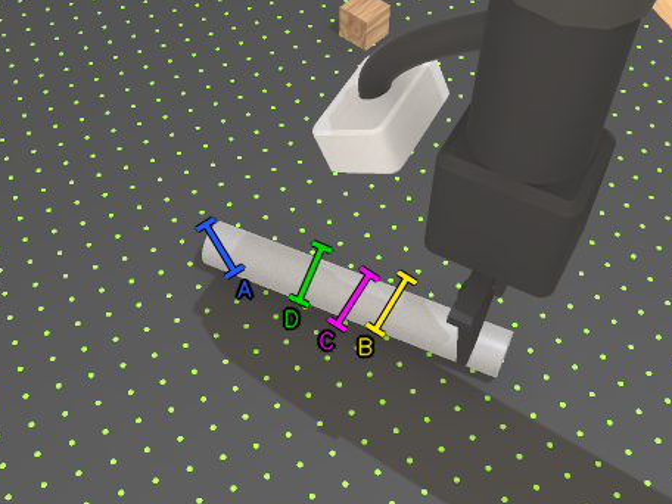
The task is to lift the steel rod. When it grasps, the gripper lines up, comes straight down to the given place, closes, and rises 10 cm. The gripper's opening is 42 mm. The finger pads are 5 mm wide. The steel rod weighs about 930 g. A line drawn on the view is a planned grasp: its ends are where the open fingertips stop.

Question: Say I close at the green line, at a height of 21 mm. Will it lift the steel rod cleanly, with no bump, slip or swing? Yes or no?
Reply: No
